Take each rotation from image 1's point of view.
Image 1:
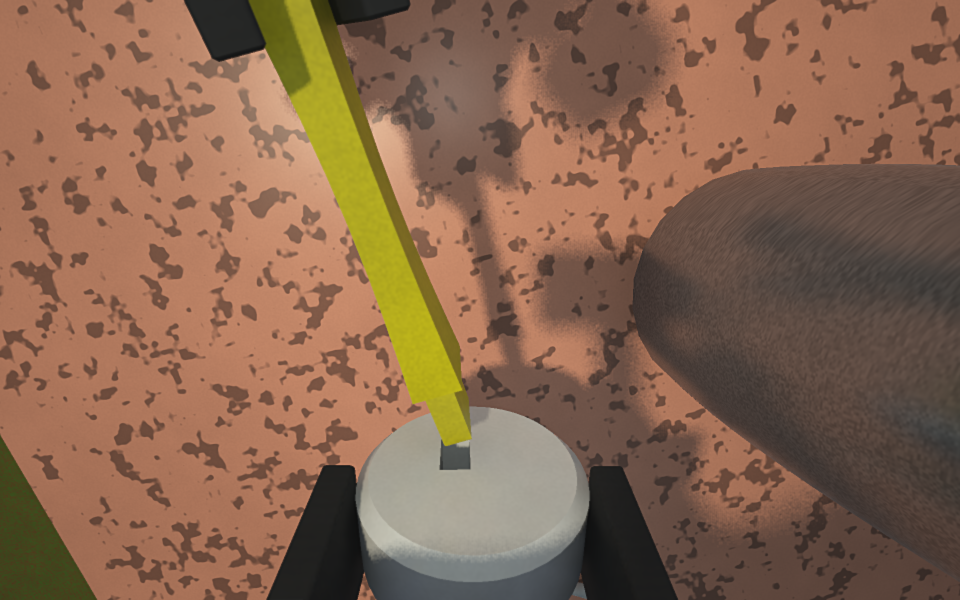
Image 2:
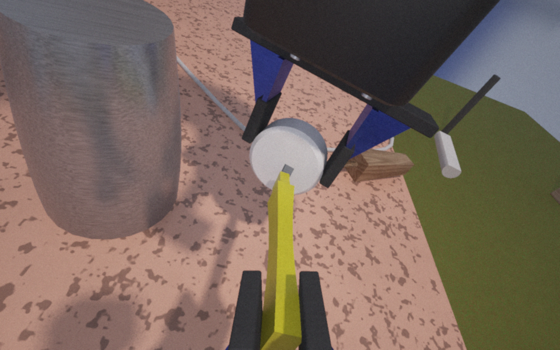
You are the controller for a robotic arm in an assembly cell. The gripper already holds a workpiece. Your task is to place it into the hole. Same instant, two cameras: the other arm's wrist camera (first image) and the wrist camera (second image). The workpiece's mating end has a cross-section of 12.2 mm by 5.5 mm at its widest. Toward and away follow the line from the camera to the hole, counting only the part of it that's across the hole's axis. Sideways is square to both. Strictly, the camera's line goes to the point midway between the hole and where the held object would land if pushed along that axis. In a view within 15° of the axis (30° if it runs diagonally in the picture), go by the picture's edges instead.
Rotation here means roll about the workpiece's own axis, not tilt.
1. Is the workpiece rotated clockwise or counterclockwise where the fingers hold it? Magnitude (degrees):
21 degrees clockwise
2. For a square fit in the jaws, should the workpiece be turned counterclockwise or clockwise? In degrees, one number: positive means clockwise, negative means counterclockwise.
-21
